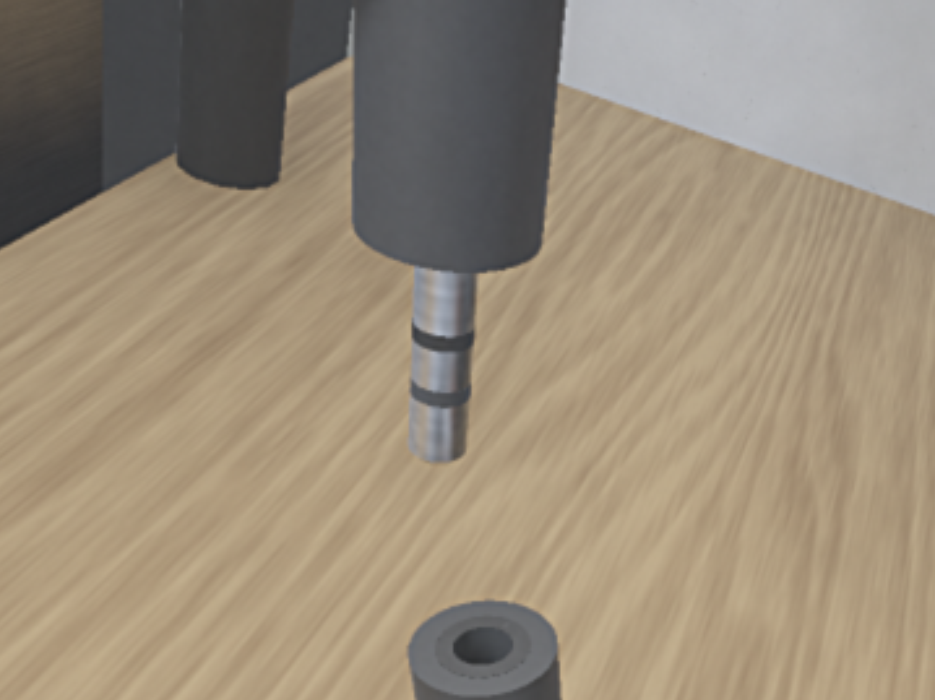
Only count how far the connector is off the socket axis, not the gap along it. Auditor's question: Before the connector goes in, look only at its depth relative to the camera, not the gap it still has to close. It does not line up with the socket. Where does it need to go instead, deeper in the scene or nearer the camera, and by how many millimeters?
Nearer the camera, 6 mm
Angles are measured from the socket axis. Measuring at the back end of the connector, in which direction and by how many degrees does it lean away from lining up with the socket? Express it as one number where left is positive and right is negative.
-9°
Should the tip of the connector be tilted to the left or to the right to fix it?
The tip should be tilted to the right.
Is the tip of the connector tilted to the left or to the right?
The tip is tilted to the left.
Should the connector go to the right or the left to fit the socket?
It should go to the right.
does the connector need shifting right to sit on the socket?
yes
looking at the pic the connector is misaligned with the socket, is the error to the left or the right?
to the left
